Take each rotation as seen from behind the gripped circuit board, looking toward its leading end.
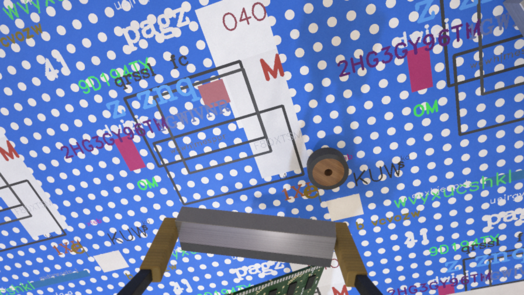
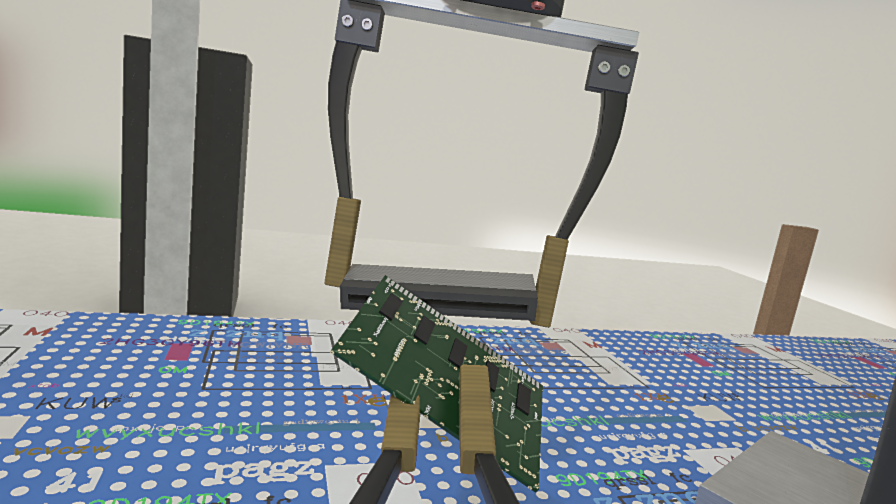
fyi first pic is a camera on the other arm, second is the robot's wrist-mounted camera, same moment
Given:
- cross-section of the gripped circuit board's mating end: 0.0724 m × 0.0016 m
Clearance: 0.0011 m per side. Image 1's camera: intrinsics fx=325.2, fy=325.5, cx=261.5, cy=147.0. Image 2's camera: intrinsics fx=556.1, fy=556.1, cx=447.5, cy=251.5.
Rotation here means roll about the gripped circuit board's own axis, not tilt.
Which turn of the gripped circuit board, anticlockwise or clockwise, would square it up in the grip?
anticlockwise
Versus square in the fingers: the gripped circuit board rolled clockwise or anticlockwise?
clockwise
